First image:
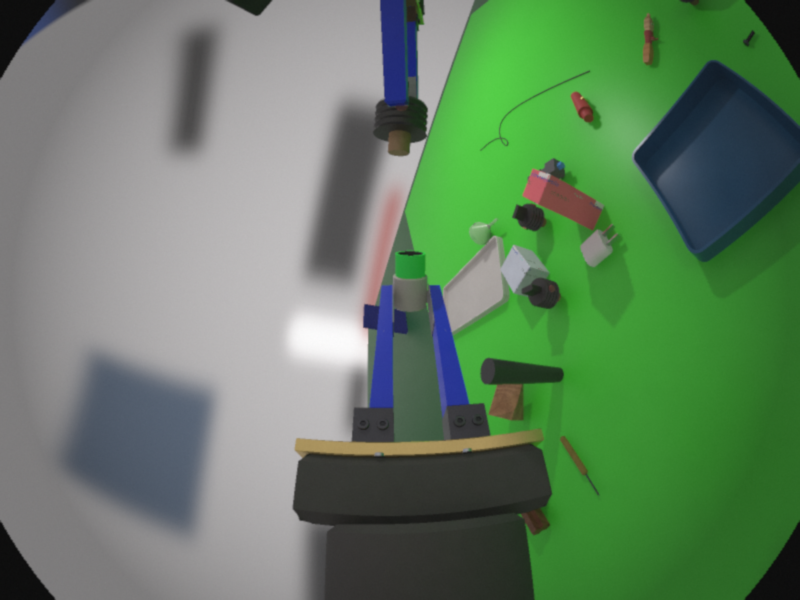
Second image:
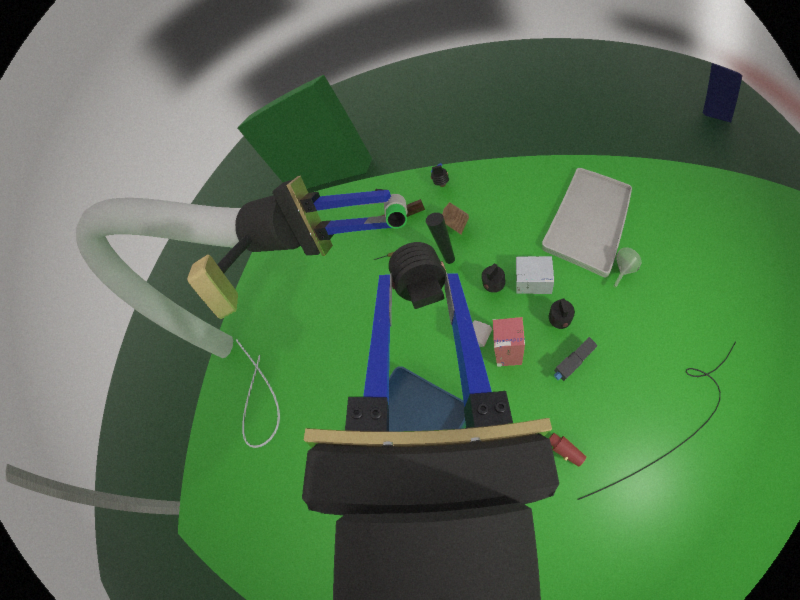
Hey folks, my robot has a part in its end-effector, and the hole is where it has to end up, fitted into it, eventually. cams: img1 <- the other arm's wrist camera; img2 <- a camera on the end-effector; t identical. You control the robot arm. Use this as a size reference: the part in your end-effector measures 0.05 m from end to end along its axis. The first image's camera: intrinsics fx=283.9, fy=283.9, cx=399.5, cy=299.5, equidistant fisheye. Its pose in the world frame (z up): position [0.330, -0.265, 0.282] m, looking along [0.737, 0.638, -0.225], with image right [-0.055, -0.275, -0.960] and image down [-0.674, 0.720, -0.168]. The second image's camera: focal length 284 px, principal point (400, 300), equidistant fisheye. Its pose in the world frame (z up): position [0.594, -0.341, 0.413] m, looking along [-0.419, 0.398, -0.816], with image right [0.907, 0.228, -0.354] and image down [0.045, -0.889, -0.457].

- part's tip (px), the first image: (398, 153)
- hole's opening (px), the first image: (410, 253)
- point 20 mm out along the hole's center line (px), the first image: (410, 222)
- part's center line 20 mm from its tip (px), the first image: (400, 125)
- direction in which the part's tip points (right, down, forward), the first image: [-0.06, 0.98, 0.19]
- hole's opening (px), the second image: (396, 219)
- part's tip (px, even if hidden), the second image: (408, 251)
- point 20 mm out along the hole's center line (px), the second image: (397, 230)
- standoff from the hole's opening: 65 mm
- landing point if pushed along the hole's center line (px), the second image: (402, 211)
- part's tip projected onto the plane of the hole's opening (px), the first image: (399, 251)
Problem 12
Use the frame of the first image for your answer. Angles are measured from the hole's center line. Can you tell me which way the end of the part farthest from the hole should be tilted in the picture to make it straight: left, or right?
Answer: Left
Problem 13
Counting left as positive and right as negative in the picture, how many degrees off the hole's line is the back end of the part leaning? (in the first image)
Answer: -4°
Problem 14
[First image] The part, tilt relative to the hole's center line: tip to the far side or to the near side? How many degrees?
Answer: 9 degrees to the near side
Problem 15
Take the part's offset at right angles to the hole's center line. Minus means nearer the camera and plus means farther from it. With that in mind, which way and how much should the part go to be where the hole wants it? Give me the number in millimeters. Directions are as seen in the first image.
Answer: -7 mm
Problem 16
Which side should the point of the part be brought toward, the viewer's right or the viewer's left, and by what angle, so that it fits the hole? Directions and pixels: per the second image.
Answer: The viewer's right, 9°
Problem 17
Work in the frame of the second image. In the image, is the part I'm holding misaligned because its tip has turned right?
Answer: No
